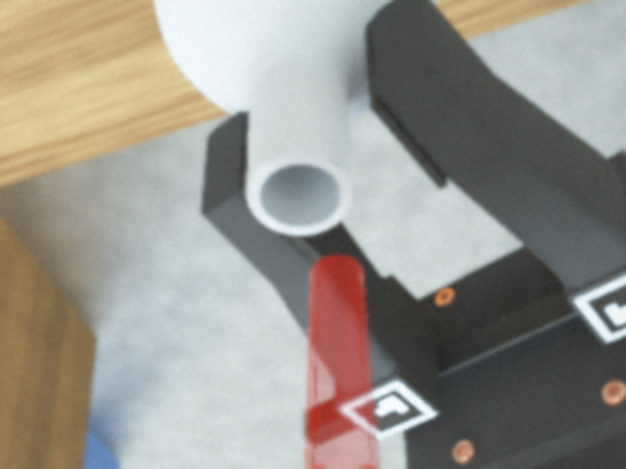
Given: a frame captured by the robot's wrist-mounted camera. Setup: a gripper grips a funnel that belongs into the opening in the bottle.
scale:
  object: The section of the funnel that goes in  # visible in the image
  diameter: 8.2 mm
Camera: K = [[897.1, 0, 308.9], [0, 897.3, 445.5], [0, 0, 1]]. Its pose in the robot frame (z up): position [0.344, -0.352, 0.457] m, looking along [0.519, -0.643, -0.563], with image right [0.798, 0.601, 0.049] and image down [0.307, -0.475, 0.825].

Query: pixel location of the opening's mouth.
[300, 197]
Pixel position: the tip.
[336, 274]
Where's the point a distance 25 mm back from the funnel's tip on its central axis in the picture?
[341, 438]
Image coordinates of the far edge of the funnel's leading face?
[336, 292]
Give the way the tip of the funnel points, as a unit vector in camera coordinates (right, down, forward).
[0.00, -0.83, 0.56]
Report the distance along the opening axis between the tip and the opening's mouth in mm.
25 mm
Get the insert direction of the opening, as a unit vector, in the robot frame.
[0.01, 0.04, -1.00]
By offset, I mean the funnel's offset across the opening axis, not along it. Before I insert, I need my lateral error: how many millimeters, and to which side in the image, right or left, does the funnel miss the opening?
5 mm, right
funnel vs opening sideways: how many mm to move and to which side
5 mm, left
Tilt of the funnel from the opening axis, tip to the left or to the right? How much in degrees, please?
Right, 0.7 deg
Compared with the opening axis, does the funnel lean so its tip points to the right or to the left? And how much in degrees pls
Right, 0.7 deg
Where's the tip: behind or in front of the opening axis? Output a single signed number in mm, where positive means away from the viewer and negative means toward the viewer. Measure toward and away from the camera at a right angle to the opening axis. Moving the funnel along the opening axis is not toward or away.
-9
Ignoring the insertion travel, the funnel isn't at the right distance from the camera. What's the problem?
It's too close to the camera.
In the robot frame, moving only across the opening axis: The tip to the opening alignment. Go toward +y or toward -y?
-y
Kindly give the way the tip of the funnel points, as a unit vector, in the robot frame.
[0.03, 0.03, -1.00]
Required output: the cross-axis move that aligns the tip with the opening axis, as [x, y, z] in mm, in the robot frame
[2.4, -10.2, -0.4]
